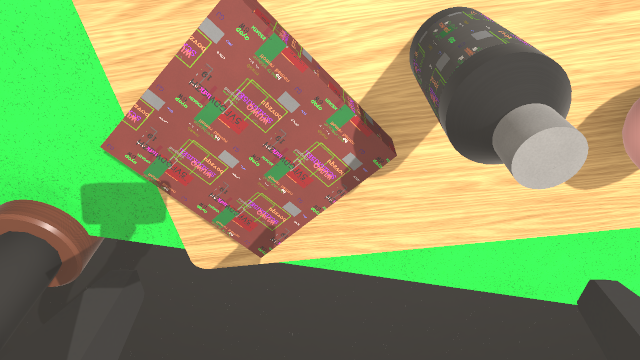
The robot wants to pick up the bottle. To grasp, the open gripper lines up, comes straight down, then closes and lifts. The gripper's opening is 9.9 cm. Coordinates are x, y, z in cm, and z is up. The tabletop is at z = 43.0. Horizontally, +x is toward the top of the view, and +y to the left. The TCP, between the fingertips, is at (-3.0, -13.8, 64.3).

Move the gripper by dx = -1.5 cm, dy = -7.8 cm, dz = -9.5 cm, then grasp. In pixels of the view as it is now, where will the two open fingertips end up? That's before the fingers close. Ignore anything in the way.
(407, 141) and (631, 146)

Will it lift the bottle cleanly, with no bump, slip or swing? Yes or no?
Yes

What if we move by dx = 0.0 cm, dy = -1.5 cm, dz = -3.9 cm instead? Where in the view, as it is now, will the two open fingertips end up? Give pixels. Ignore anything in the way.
(238, 182) and (562, 189)

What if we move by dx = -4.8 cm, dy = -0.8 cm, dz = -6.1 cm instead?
(245, 246) and (481, 251)

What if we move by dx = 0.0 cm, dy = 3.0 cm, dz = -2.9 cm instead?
(75, 202) and (423, 209)
